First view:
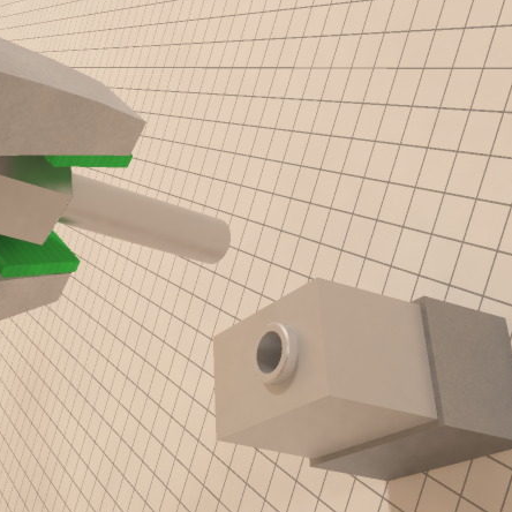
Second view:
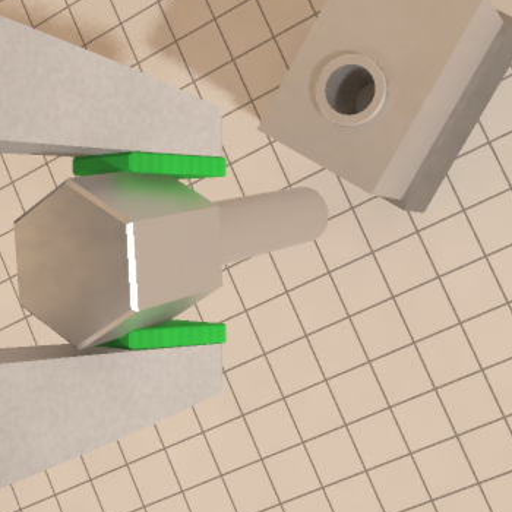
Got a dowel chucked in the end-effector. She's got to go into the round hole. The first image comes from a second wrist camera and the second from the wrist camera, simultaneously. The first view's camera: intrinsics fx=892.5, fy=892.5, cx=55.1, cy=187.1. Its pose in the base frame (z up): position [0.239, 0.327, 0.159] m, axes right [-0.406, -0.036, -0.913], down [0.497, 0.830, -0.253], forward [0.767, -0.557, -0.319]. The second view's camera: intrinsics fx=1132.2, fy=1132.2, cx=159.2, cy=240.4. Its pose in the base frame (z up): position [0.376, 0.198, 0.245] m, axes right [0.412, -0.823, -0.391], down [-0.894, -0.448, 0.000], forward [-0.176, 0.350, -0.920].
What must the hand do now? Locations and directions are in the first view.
Swing the dowel's rear end 12.9 degrees away from the viewer, pivoting on its tip. Move the dowel 18.3 mm toward the bottom of the picture and 12.4 mm away from the viewer. Then push it straight in.
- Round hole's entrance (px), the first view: (269, 352)
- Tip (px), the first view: (217, 242)
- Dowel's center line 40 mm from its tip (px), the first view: (39, 189)
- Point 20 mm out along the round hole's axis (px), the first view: (184, 332)
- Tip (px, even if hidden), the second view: (305, 213)
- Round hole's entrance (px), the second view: (349, 89)
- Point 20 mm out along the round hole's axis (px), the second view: (319, 74)
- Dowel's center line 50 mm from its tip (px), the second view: (114, 255)
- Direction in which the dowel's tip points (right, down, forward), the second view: [0.56, -0.12, 0.82]
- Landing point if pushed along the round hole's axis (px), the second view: (344, 216)
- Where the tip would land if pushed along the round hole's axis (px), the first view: (325, 271)
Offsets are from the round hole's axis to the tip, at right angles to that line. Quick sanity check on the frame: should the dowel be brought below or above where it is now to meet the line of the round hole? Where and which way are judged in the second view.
Above
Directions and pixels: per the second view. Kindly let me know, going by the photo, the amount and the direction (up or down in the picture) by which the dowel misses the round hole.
Down, 22.1 mm
